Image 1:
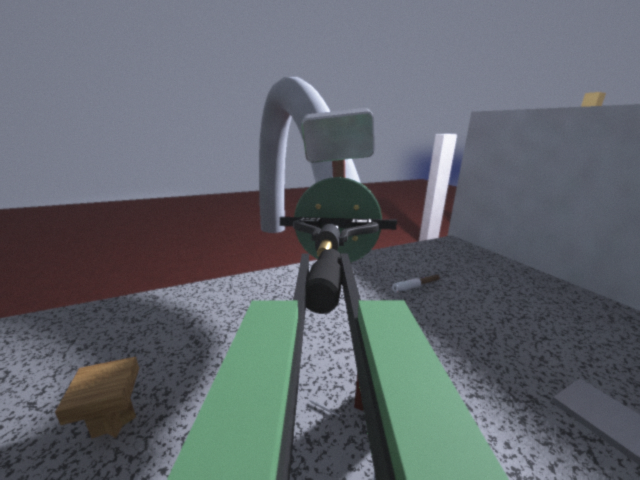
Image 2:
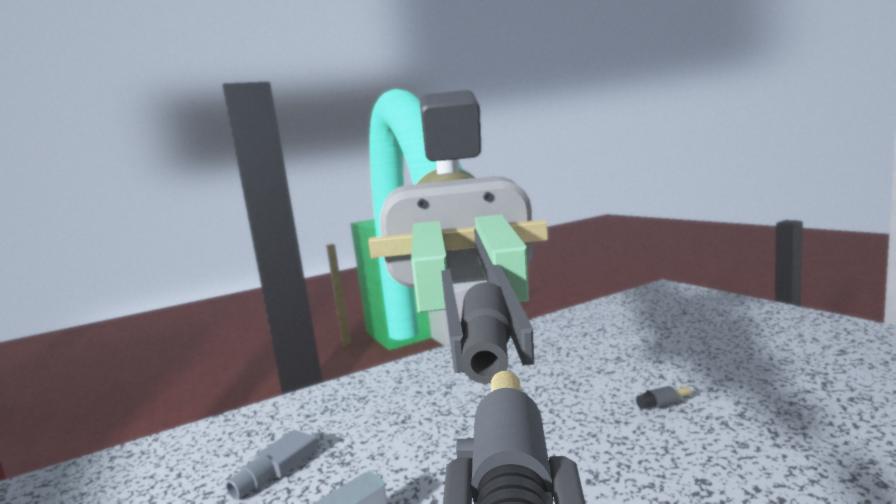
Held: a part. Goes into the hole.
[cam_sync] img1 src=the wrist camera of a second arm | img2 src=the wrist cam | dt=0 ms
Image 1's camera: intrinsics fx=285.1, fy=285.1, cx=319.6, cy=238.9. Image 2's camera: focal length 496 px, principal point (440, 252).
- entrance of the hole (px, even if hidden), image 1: (330, 259)
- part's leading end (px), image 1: (323, 253)
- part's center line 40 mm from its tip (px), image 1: (330, 235)
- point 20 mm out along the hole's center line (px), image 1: (333, 248)
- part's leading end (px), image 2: (505, 382)
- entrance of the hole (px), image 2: (484, 363)
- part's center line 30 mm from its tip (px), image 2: (510, 468)
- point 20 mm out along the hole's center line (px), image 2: (484, 407)
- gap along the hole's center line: 10.1 mm
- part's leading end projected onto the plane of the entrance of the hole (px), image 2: (504, 362)
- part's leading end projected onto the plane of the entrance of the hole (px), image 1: (320, 259)
